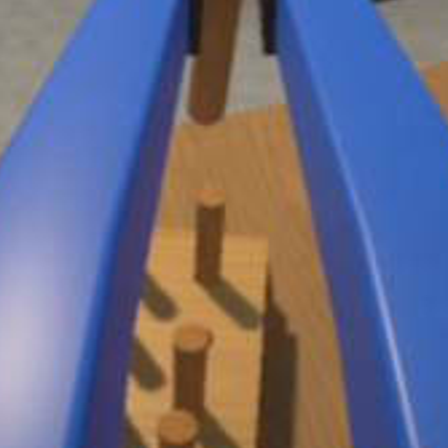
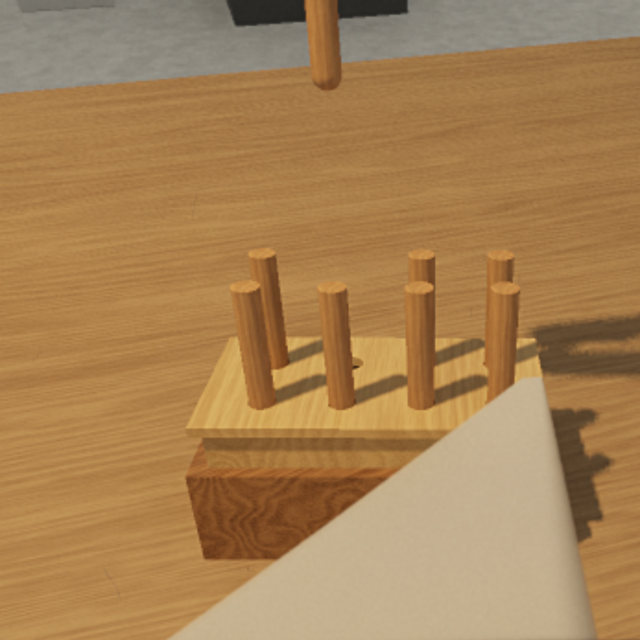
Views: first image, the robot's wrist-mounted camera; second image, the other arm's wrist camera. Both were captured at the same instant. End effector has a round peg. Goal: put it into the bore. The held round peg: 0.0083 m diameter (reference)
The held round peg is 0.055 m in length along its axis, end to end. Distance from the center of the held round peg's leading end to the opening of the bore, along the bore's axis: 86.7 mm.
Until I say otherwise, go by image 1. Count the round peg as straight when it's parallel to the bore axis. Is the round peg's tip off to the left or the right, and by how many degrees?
The left, 4°
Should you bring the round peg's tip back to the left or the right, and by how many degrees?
The right, 4°
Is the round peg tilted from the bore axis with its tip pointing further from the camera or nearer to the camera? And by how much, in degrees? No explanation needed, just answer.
0 degrees
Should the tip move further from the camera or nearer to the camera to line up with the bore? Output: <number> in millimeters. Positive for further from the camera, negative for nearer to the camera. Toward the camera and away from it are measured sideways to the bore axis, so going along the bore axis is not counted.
-0.3
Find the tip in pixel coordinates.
(204, 121)
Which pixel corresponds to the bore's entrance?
(198, 338)
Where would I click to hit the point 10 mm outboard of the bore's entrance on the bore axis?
(199, 320)
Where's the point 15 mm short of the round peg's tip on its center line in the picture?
(211, 65)
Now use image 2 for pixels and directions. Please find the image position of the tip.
(327, 90)
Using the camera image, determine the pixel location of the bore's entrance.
(350, 363)
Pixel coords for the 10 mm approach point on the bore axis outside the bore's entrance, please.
(348, 337)
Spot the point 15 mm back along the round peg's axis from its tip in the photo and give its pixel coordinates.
(323, 30)
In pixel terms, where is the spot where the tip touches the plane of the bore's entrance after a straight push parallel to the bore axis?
(349, 364)
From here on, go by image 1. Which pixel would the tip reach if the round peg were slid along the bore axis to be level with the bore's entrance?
(194, 337)
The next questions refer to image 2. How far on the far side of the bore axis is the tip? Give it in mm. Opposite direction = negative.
-1.0
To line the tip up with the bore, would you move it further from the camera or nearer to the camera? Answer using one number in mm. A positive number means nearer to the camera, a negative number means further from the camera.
-1.0
